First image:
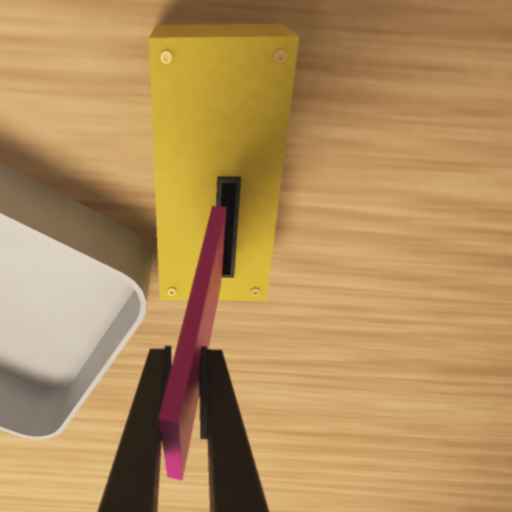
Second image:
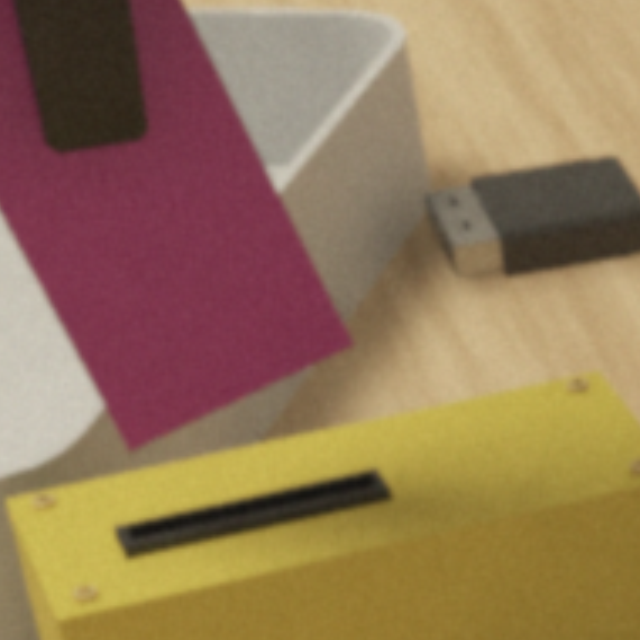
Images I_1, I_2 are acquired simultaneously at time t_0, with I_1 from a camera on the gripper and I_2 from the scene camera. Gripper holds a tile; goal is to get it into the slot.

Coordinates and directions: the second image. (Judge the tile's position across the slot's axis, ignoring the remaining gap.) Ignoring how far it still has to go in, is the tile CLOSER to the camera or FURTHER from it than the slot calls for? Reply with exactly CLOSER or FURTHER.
FURTHER
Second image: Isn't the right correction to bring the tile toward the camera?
Yes
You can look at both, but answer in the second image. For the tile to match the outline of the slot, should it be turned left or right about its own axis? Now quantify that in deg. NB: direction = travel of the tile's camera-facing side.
0.7 degrees right
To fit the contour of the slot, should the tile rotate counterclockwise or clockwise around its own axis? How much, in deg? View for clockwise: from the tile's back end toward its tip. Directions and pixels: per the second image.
0.7 degrees counterclockwise
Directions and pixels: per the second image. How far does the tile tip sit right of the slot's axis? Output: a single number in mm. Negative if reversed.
+1.7
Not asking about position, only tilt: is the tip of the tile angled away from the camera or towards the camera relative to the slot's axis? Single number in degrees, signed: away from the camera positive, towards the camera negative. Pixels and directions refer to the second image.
-9.1
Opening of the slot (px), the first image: [226, 232]
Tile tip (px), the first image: [216, 249]
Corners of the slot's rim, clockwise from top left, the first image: [221, 183], [236, 182], [230, 275], [217, 274]
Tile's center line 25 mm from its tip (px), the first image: [205, 302]
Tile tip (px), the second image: [241, 395]
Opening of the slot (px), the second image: [252, 505]
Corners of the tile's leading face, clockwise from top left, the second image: [126, 446], [350, 339], [355, 345], [129, 452]
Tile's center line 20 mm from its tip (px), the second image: [183, 285]
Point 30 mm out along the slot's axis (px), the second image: [218, 339]
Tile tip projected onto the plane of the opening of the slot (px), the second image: [260, 491]
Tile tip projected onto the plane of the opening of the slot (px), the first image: [214, 226]
